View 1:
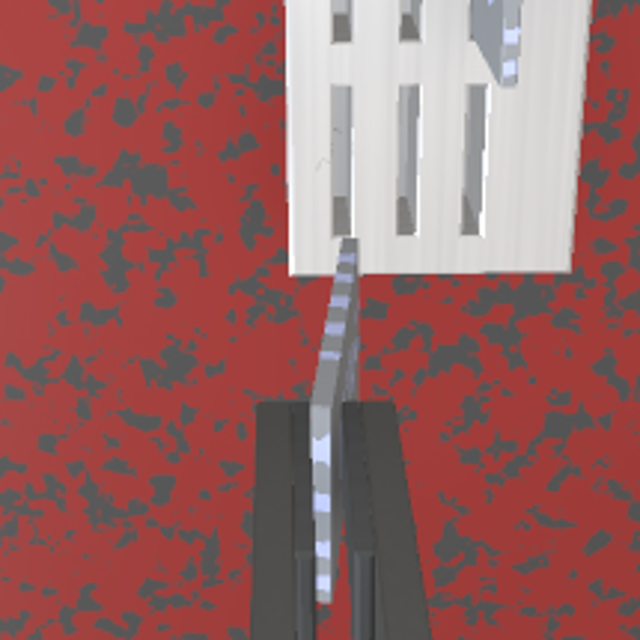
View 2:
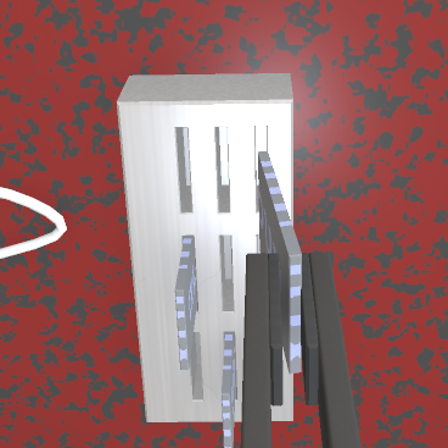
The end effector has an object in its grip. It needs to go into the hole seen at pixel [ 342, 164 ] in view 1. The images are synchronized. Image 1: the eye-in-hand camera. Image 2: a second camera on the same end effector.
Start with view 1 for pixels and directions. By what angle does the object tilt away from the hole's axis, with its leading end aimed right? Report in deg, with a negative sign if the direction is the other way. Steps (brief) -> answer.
Leading end at [350, 320]
30 mm back along its center line: [323, 493]
If it were straight, that would be at [370, 497]
The difference has a component of 45.8 px left
At about 9.93 px/mm, that's 45.8 / 9.93 = 4.6 mm
Its rear end leans asin(4.6 / 30) = 9° that way, so its leading end points right
=> 9
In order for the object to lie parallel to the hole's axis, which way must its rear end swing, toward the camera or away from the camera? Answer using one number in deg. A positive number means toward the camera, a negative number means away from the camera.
-1
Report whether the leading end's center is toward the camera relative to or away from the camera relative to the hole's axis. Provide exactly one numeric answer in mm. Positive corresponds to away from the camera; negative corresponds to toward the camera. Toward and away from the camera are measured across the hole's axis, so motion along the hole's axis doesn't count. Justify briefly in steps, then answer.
View 1: leading end at [350, 320], hole at [342, 164]
View 2: leading end at [263, 201], hole at [261, 170]
Let g be the gap along the axis, d the offset away from view 1's camera, and s the offset to the right in view 1
s ≈ -1.5 mm
In view 1 it looks 19.7 mm out along the axis: 0.45 g + 0.89 d + 0.01 s = 19.7
In view 2 it looks 6.2 mm out along the axis: 0.53 g - 0.84 d + 0.1 s = 6.2
Solving: g = 26.1 mm, d = 8.9 mm
=> 8.9
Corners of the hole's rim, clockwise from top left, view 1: [332, 87], [352, 87], [351, 237], [333, 237]
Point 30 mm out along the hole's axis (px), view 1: [357, 275]
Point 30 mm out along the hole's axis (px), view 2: [261, 249]
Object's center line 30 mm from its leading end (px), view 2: [293, 307]
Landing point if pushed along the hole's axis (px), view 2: [262, 139]
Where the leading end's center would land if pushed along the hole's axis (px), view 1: [338, 217]
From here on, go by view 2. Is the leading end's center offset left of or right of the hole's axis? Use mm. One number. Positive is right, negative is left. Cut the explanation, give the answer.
0.5
